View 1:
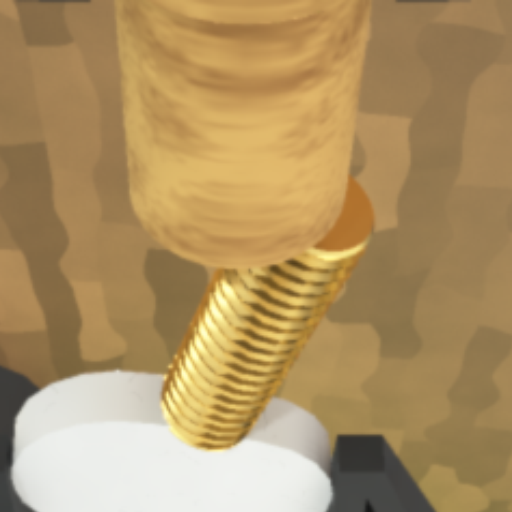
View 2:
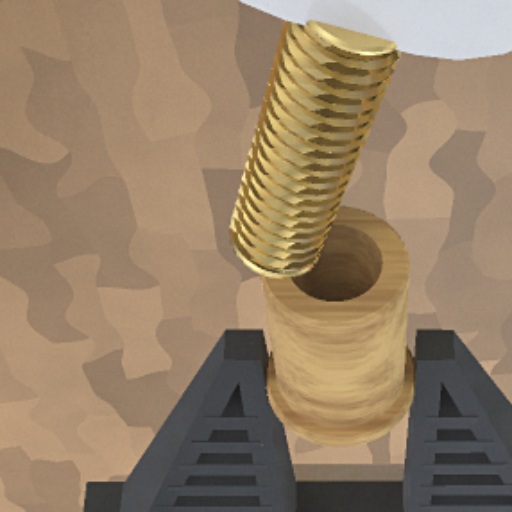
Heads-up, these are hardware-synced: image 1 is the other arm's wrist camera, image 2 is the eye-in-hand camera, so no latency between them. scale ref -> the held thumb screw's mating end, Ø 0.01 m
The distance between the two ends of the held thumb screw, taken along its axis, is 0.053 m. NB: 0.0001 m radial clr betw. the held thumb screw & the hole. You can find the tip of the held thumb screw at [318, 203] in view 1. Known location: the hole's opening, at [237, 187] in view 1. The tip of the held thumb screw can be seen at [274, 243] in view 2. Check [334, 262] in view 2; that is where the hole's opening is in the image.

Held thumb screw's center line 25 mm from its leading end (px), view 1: [220, 381]
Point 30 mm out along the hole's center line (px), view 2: [322, 26]
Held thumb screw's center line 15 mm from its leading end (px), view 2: [308, 140]
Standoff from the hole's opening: 2.3 mm
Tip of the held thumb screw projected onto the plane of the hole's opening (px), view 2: [276, 257]
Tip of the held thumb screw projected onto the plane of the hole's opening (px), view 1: [321, 181]
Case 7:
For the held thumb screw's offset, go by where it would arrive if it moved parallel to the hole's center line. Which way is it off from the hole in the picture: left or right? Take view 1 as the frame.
Right
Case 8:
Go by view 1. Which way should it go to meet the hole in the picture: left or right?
Left
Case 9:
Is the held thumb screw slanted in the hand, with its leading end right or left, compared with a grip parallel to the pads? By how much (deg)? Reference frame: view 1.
17.1° right
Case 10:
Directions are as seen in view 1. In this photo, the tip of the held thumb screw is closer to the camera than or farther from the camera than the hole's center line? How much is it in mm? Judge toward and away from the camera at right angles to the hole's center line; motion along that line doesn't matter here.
1.1 mm farther
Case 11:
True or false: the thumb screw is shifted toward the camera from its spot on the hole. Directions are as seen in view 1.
False
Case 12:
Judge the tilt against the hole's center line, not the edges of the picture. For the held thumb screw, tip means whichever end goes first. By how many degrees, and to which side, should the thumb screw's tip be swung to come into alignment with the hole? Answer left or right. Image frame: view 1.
17.1 degrees, left
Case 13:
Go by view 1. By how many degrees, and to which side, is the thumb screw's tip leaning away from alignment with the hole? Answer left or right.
17.1 degrees, right
